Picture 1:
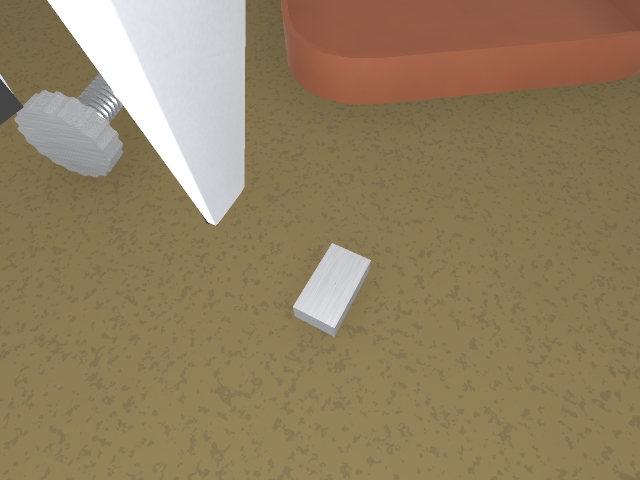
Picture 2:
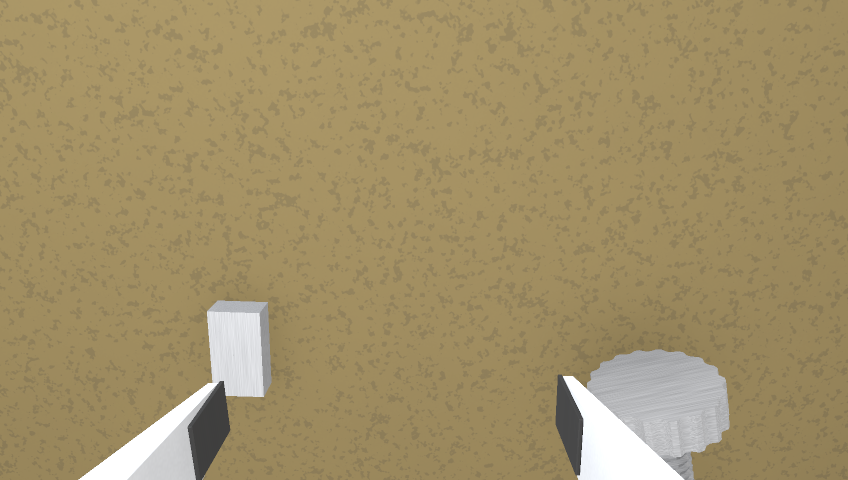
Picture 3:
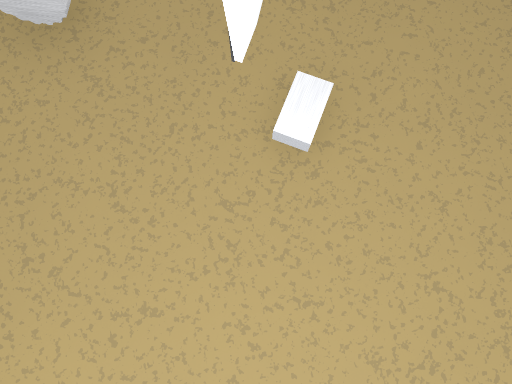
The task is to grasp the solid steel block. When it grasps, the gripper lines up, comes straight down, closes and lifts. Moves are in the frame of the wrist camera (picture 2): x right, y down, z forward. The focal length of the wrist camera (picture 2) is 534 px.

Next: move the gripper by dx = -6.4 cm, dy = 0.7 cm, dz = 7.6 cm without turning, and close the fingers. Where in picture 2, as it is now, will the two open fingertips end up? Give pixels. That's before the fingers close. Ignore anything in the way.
(135, 365) and (346, 361)

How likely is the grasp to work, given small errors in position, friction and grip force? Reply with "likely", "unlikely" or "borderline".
borderline
